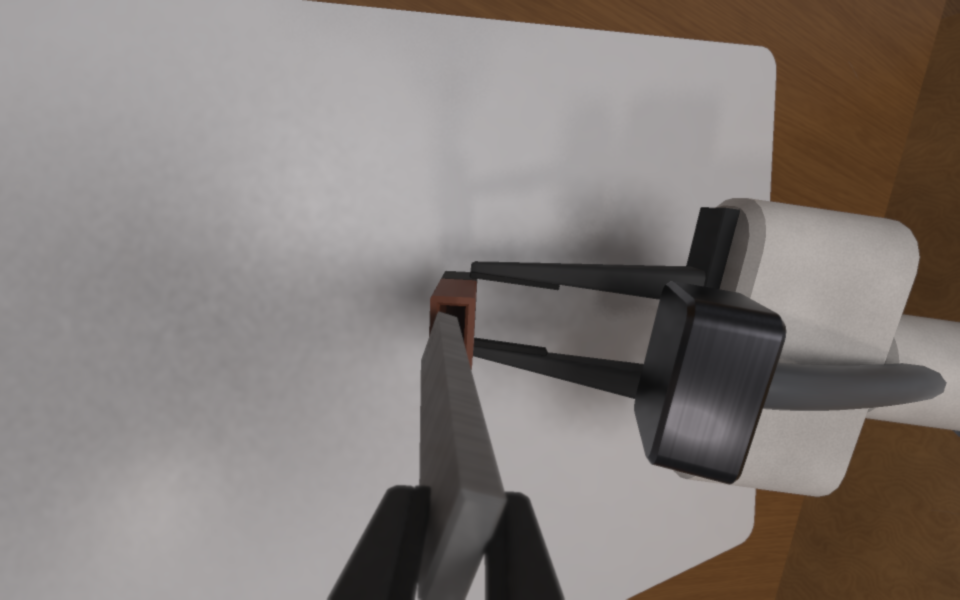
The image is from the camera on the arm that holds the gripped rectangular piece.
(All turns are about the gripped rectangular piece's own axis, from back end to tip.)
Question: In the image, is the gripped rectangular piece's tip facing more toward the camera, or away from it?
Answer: Away
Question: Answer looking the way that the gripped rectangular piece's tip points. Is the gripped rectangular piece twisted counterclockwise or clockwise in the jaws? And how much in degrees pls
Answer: 17° clockwise
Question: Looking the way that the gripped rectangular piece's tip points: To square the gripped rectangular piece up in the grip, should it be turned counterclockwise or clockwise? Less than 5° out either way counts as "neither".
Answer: Counterclockwise
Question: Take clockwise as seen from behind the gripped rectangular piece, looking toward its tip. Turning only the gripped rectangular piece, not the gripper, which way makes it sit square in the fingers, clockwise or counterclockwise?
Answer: Counterclockwise
